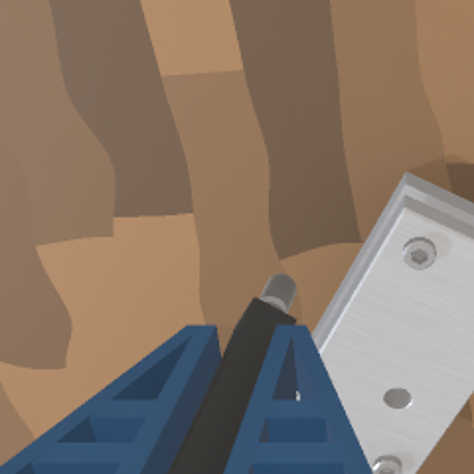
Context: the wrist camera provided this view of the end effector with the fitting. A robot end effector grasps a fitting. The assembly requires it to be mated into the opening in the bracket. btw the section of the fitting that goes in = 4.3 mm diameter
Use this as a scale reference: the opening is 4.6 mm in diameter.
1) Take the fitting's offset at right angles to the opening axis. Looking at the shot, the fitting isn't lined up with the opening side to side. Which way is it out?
Left
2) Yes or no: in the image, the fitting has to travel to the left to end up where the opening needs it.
No
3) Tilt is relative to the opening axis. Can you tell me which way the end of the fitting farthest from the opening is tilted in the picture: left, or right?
Left
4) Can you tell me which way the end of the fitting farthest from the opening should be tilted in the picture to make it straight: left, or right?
Right
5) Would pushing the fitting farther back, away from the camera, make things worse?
No
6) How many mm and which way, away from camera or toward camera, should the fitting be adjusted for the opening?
27.4 mm away from the camera.
